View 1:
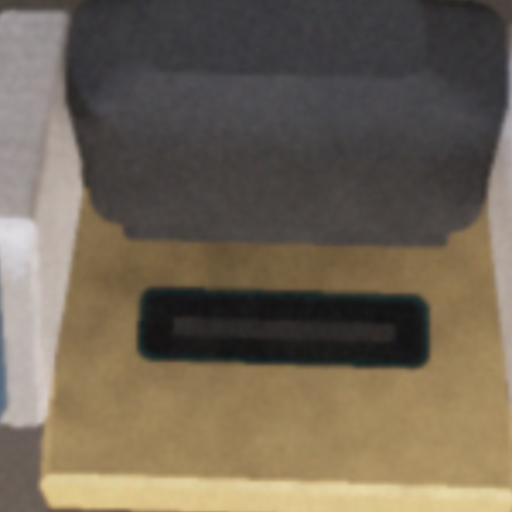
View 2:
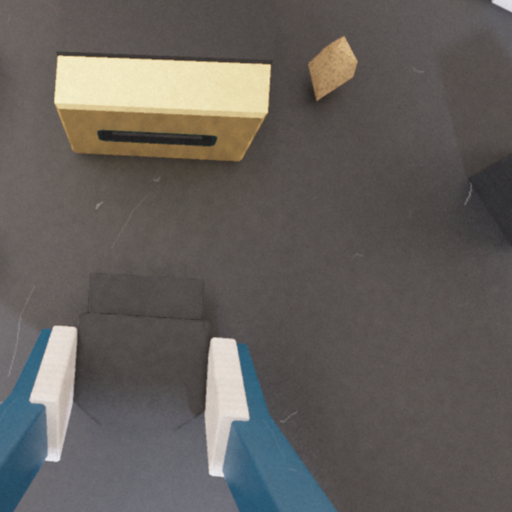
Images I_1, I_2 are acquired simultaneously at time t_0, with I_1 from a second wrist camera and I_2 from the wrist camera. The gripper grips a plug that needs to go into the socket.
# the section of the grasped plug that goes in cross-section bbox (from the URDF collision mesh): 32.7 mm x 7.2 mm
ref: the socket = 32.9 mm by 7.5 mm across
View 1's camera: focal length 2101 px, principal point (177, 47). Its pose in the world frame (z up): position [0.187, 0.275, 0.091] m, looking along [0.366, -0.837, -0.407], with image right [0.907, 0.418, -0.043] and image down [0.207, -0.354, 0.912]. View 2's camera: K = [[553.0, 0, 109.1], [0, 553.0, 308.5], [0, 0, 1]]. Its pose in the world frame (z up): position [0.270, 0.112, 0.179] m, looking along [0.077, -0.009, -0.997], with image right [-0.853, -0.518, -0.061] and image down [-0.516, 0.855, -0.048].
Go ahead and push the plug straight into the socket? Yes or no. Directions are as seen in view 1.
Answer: Yes. It's lined up and straight, so slide it straight in.
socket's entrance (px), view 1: (283, 327)
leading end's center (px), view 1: (285, 210)
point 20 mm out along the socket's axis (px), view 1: (284, 275)
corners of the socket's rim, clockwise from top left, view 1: (146, 293), (422, 301), (423, 362), (143, 353)
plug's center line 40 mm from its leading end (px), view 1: (285, 47)
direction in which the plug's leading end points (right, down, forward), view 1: [0.05, 0.41, 0.91]
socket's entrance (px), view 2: (156, 138)
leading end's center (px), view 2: (146, 276)
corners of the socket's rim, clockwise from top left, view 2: (99, 130), (214, 136), (211, 145), (101, 139)
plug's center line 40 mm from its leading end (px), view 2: (137, 415)
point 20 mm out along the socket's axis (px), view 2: (151, 205)
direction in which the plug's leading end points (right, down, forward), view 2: [0.07, -1.00, 0.04]
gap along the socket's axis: 41 mm
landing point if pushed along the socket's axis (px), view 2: (156, 138)
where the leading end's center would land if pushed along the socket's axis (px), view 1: (283, 327)
